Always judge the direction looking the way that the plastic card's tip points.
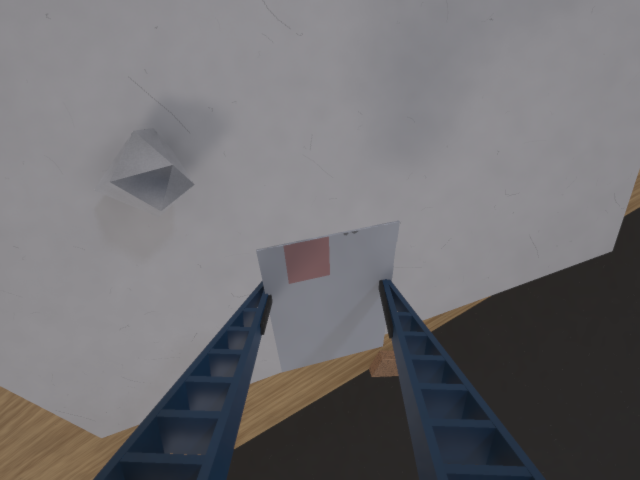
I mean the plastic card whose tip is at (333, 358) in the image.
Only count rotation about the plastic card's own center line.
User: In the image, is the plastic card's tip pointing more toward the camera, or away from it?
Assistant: Away
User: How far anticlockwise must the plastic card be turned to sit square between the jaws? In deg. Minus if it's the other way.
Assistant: -16
